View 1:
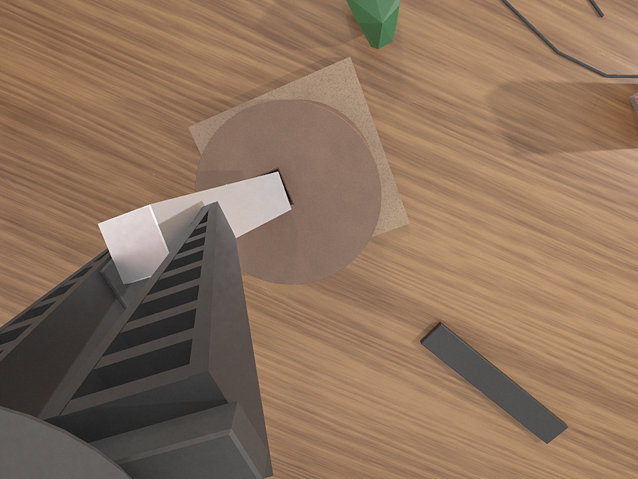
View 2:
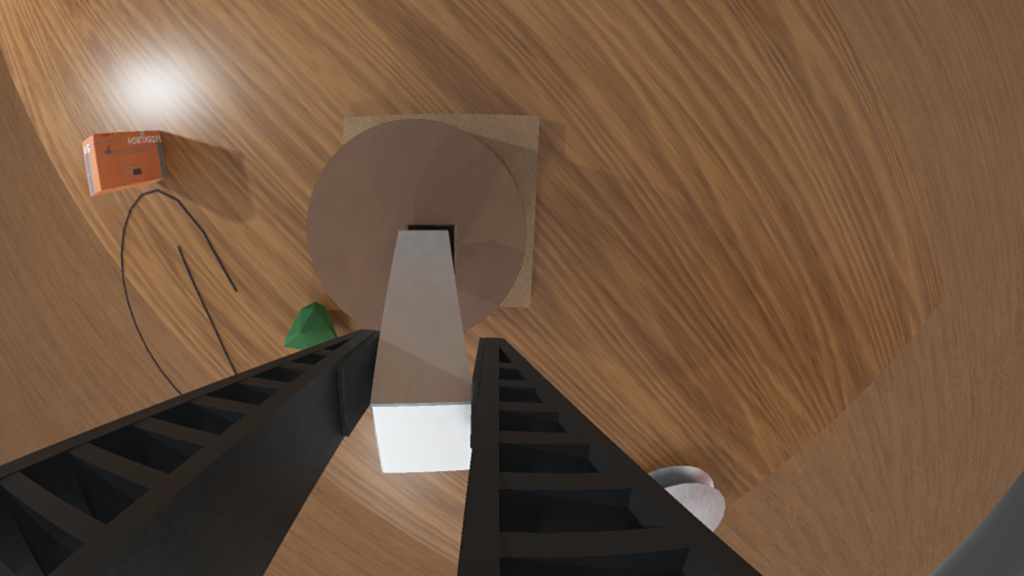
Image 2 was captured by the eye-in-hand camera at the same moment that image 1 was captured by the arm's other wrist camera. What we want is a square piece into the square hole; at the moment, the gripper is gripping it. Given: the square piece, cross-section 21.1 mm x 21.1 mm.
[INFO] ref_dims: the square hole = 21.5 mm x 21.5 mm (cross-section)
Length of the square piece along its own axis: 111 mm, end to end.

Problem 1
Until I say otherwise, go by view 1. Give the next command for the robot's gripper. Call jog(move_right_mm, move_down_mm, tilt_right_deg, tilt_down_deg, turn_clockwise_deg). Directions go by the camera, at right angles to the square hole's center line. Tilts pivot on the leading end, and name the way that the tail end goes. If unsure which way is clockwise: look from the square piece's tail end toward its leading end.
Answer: jog(-1.7, 0.6, 12, 3, -2)
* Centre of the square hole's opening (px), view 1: x=267, y=193
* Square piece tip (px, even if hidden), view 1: x=267, y=196
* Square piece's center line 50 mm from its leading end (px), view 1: x=225, y=212
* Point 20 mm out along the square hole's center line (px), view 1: x=261, y=201
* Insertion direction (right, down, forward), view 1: [0.06, -0.30, 0.95]
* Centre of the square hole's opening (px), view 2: x=430, y=248
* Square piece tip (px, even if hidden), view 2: x=423, y=253
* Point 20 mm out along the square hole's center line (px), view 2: x=422, y=259
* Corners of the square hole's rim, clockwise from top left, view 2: x=407, y=225, x=454, y=225, x=454, y=272, x=408, y=271
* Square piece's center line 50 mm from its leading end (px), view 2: x=422, y=307
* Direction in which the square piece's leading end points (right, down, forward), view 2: [-0.20, -0.45, 0.87]
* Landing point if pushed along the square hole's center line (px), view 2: x=427, y=248
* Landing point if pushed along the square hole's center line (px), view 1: x=270, y=192

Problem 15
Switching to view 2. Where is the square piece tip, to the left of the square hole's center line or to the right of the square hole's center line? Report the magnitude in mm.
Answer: Left, 2 mm

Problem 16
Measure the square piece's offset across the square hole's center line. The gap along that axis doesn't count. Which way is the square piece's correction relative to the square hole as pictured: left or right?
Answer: Right
